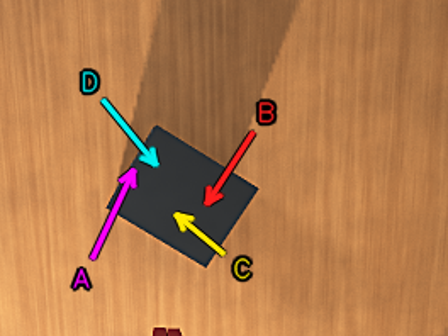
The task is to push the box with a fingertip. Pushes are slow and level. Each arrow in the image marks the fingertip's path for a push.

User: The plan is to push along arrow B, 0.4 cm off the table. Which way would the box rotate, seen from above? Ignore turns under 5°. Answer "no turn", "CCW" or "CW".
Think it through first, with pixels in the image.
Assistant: The push goes from (252, 133) to (207, 203).
In the image, it goes mostly down.
The center of mass is at (176, 189). Projected to the push's height, it's at (172, 183).
The push's line passes right of the center of mass.
Pushing down, right of the center of mass, turns it clockwise.
Answer: CW
